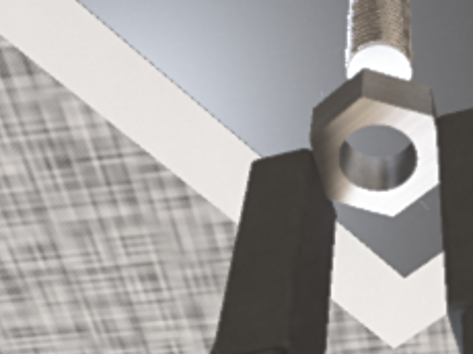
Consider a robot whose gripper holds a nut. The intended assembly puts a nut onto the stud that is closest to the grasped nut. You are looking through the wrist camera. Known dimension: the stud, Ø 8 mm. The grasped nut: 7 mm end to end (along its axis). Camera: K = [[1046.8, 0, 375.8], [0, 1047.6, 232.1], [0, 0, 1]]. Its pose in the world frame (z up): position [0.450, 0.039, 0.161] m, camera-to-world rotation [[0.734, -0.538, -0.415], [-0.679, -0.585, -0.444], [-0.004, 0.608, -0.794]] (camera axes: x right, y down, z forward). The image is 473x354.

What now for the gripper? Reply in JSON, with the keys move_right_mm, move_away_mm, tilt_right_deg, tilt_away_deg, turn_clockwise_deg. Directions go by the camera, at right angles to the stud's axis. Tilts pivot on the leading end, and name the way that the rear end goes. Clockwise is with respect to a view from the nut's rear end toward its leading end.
{"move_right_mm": 0.0, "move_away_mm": 0.1, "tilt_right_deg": 1, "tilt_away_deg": 1, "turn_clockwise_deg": 0}
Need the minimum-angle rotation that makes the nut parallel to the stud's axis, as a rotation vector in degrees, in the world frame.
[1, 0, 0]
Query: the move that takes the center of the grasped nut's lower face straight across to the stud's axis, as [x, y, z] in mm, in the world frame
[0.0, -0.1, 0.0]
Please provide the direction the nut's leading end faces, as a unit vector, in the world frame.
[0.00, -0.02, -1.00]
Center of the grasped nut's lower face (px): [379, 125]
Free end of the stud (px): [379, 73]
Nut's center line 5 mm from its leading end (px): [378, 149]
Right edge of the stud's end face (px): [412, 73]
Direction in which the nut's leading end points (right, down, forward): [0.01, -0.59, 0.80]
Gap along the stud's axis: 11.6 mm
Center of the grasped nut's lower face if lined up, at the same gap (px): [379, 125]
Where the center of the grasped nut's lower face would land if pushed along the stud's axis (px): [379, 73]
